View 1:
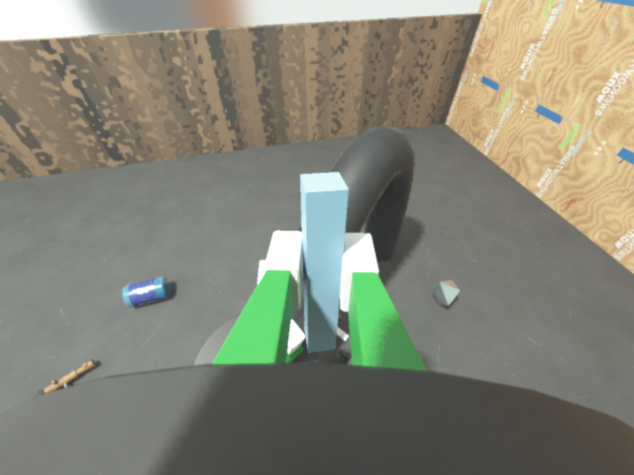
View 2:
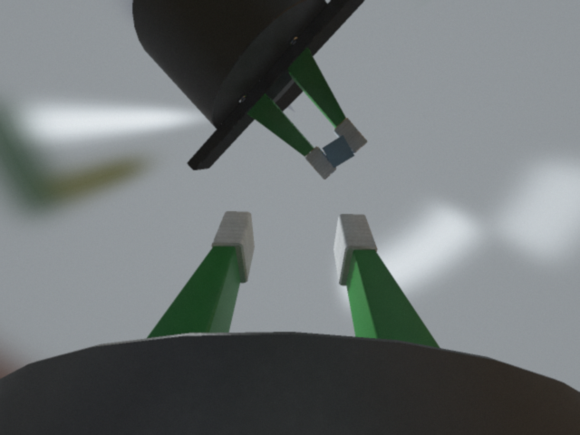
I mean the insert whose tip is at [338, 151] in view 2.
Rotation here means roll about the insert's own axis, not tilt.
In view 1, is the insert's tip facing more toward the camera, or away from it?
away
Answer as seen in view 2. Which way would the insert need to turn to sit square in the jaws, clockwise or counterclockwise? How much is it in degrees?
11° counterclockwise
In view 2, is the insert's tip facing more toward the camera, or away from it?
toward
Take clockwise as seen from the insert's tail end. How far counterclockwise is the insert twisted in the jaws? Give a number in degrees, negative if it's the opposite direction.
11
